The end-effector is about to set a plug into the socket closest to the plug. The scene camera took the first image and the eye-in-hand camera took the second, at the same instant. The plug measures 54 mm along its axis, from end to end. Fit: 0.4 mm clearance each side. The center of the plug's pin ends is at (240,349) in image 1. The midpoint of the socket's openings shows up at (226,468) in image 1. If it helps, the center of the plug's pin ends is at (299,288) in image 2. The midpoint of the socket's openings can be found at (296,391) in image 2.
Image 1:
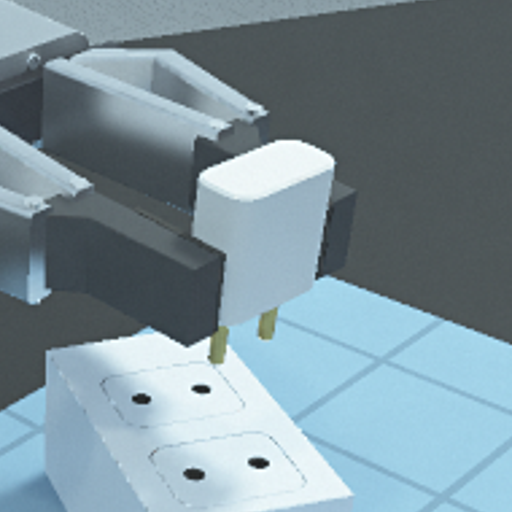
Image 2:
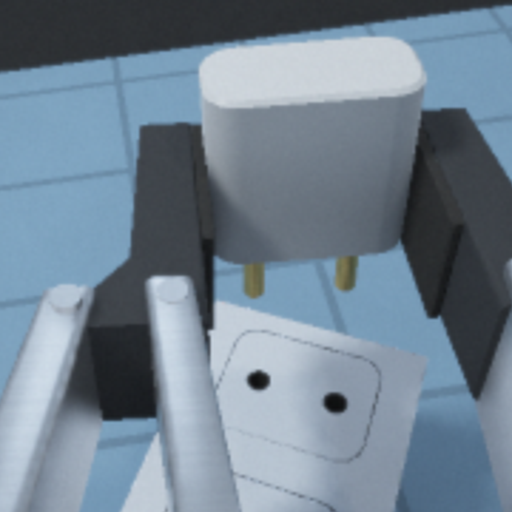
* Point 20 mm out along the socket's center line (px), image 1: (231,407)
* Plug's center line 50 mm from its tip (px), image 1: (265,179)
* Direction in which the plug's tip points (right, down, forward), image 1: [0.00, 0.83, 0.55]
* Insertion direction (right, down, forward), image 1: [0.04, 0.86, 0.51]
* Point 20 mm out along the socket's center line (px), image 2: (300,342)
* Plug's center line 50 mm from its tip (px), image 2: (309,85)
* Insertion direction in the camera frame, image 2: [0.06, 0.69, 0.72]
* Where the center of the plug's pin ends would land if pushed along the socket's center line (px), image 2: (291,389)
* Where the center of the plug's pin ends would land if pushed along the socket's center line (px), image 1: (230,468)
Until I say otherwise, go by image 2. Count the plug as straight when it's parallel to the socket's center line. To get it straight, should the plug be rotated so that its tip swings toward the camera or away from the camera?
Away from the camera
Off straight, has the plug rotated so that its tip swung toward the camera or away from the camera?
Toward the camera
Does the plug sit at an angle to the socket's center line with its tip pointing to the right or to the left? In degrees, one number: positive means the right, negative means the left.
0.9
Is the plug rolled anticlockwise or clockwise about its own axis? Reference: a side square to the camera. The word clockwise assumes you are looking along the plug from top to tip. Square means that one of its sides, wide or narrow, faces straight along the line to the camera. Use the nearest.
Anticlockwise
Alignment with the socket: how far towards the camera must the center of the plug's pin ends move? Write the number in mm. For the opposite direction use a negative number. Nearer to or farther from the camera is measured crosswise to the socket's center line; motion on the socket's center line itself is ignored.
0.3
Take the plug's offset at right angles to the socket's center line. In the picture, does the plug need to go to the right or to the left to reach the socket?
It needs to go to the right.
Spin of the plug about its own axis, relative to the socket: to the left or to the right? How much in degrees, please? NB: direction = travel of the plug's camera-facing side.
Right, 24.2 degrees
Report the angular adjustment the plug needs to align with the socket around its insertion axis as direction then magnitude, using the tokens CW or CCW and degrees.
CW 24.2
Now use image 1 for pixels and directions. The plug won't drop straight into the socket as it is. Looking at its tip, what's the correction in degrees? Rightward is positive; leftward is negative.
+3.0°
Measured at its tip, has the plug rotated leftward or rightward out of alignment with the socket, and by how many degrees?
Leftward, 3.0°
